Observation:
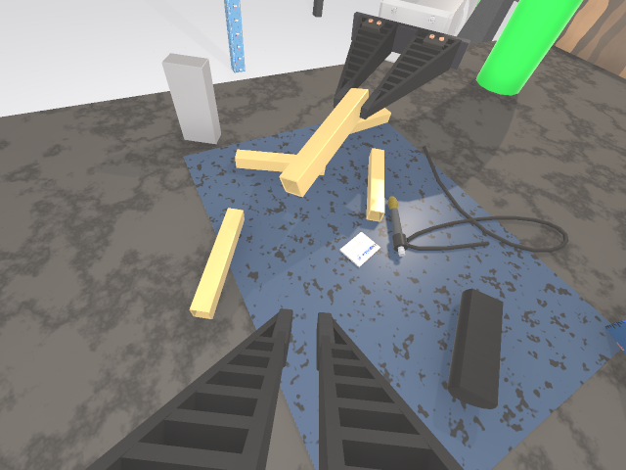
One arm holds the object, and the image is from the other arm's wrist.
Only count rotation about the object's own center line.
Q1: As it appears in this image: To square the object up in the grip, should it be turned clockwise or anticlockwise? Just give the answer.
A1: clockwise
